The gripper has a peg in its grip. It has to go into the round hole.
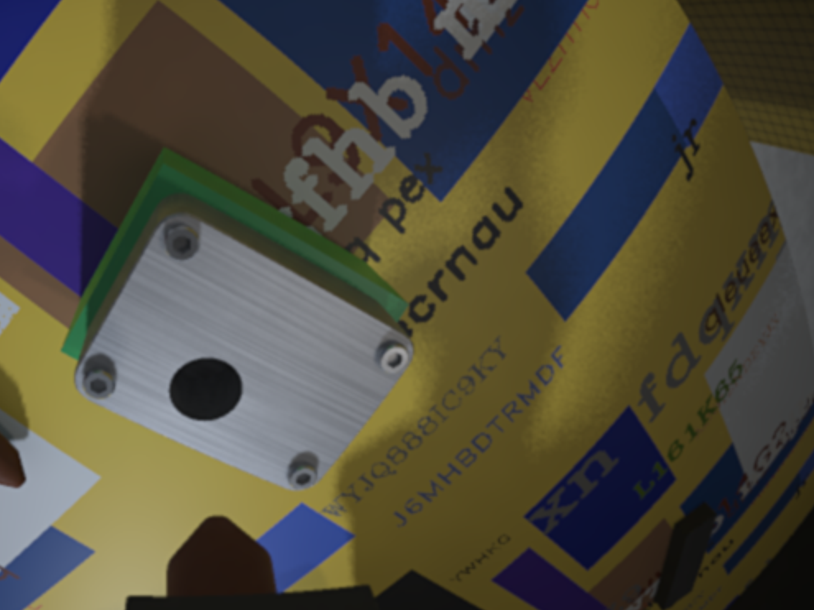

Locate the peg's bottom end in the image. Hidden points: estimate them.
(216, 526)

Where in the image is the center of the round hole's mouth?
(205, 390)

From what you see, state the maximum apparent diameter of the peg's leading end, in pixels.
32

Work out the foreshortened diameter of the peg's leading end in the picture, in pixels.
21

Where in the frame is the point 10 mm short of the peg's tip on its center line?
(220, 576)

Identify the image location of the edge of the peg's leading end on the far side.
(217, 536)

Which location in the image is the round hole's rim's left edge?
(169, 394)

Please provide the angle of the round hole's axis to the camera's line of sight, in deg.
30

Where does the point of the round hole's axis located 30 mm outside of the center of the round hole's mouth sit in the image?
(216, 482)

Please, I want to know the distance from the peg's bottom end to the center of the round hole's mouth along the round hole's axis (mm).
38.7

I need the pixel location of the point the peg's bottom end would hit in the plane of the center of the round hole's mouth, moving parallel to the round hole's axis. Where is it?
(203, 397)

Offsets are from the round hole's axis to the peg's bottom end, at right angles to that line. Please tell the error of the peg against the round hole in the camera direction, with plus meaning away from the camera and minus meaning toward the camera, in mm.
+1.5 mm

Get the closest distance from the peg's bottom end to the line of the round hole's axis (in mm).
1.6
